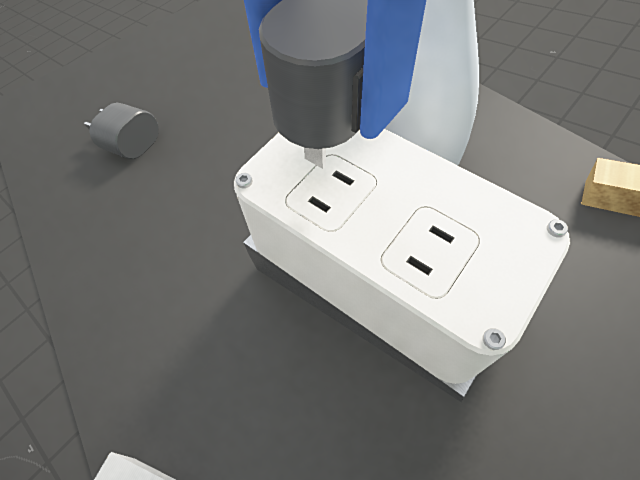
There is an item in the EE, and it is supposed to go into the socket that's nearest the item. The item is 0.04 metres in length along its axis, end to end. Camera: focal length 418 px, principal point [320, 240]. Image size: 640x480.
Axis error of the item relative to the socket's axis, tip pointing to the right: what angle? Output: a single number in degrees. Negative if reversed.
-1
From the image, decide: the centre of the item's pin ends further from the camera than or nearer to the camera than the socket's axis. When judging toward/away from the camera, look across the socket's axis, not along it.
Further
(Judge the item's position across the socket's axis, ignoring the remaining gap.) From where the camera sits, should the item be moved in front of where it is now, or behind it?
in front
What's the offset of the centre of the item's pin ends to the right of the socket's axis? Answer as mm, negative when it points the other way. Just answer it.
-0.5
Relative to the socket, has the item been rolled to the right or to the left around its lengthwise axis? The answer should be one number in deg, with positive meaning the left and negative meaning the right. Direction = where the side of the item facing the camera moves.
-1
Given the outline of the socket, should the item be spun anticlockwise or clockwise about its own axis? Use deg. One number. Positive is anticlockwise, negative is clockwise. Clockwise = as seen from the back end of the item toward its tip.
-1
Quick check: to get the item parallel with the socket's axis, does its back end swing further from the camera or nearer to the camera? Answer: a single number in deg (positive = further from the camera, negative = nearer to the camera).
1
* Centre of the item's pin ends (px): [328, 148]
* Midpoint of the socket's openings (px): [331, 190]
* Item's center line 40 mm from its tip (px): [327, 14]
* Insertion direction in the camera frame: [0.04, 0.49, 0.87]
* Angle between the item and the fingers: 1°
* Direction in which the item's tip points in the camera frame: [0.02, 0.48, 0.87]
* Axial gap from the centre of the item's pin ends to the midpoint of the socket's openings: 17.4 mm
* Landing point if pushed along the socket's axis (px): [329, 185]
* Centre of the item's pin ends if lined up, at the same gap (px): [330, 154]
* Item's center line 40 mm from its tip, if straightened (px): [324, 12]
